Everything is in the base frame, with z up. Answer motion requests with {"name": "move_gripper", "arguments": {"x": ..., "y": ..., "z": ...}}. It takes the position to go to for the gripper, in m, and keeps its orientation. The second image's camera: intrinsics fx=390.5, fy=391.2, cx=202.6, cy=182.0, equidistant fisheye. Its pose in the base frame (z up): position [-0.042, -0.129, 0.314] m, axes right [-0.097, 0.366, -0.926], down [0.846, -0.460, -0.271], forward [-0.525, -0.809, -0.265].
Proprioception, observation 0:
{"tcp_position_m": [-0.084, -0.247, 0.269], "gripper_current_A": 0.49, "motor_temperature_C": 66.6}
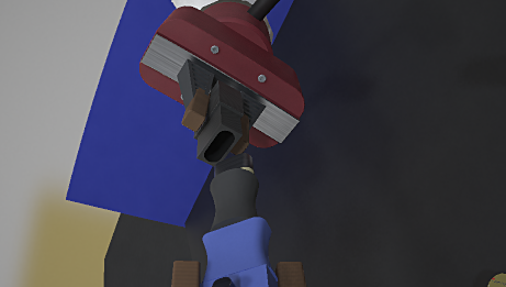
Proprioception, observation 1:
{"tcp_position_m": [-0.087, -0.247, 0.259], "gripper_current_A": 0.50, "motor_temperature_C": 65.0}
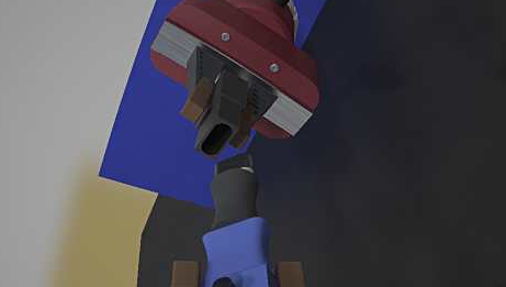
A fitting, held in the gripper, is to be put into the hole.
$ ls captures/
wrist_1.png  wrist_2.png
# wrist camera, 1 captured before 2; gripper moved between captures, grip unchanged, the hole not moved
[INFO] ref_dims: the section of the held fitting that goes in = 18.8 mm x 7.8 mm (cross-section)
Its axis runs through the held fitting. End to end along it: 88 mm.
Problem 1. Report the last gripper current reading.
0.50 A
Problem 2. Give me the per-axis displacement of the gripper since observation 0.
[-0.003, 0.000, -0.010]
